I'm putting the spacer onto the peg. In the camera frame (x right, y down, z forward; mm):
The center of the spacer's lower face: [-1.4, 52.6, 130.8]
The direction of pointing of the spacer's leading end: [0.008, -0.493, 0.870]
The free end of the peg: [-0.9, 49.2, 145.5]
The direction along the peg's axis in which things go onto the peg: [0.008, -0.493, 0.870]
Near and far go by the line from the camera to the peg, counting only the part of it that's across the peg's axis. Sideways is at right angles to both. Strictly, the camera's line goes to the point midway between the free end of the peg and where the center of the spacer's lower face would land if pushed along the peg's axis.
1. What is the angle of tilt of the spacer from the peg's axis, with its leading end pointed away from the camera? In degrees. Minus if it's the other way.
0
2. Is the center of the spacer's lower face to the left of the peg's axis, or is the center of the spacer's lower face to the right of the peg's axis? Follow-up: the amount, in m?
0.000 m
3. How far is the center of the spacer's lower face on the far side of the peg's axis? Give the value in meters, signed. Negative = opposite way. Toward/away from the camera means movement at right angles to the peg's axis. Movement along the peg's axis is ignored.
-0.004
